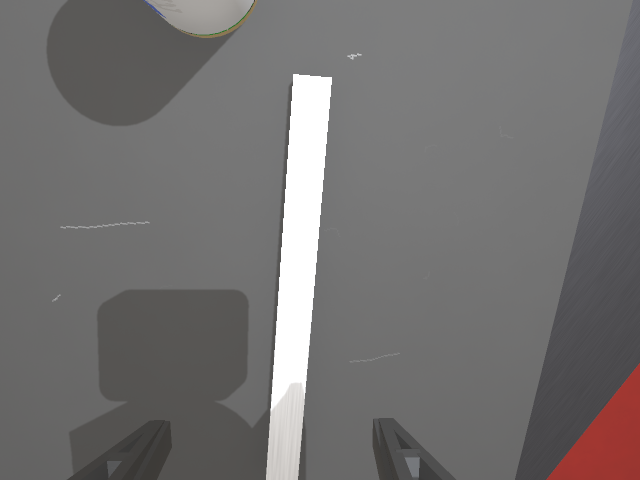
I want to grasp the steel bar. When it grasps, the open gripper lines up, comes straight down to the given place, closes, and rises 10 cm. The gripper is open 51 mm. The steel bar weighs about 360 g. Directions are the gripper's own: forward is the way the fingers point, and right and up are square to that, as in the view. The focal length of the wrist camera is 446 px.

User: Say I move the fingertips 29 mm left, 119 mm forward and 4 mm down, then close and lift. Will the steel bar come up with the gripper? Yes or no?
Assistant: No
